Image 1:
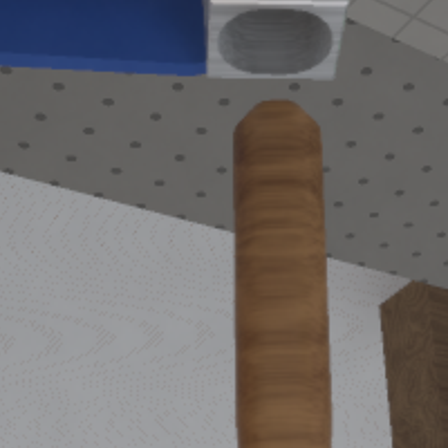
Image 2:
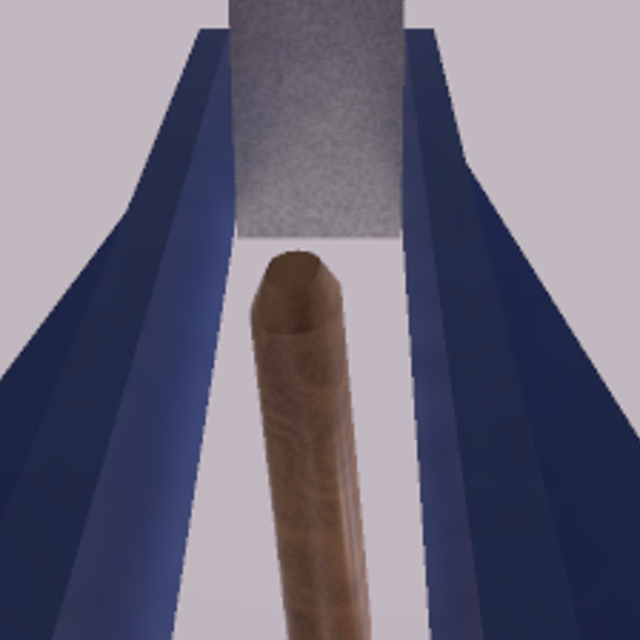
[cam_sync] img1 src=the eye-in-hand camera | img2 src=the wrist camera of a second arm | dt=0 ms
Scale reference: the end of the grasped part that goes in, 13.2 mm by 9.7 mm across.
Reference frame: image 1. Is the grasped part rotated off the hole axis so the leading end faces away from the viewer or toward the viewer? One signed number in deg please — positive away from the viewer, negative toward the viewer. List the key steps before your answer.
If it were straight, the grasped part would be seen about 54° from end-on
It's seen about 49° from end-on
Its tail end leans 54 - 49 = 5° toward the viewer, so its leading end points away from the viewer
=> 5
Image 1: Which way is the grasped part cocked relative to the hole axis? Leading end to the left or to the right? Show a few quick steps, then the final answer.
Leading end at [276, 114]
50 mm back along its center line: [283, 415]
If it were straight, that would be at [299, 427]
The difference has a component of 14.2 px to the left
At about 7.29 px/mm, that's 14.2 / 7.29 = 1.9 mm
Its tail end leans asin(1.9 / 50) = 2° that way, so its leading end points to the right
=> right
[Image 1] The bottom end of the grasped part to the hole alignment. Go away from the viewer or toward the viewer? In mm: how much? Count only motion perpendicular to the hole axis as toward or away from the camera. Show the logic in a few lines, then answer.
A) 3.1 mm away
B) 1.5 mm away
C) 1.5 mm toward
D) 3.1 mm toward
Image 1: leading end at [276, 114], hole at [275, 43]
Image 2: leading end at [292, 269], hole at [320, 190]
Let g be the gap along the axis, d the offset away from image 1's camera, and s the offset to the right in image 1
s ≈ -0.6 mm
In image 1 it looks 9.6 mm out along the axis: 0.77 g + 0.63 d = 9.6
In image 2 it looks -3.2 mm across the axis (right is positive): -0.99 d + 0.15 s = -3.2
Solving: g = 9.9 mm, d = 3.1 mm
=> D
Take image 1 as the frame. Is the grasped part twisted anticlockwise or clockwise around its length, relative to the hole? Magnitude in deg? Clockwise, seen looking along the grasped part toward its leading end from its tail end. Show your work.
Across its leading end, its midline runs from [250, 114] to [302, 113]
Matched to the hole, that would run from [250, 112] to [302, 115]
So it's rolled about 7° anticlockwise
=> 7 degrees anticlockwise
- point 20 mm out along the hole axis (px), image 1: [284, 161]
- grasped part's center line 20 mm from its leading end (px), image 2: [308, 421]
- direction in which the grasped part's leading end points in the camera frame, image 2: [-0.08, -0.93, -0.36]
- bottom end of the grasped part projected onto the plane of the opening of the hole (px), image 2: [291, 191]
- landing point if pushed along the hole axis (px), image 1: [272, 57]
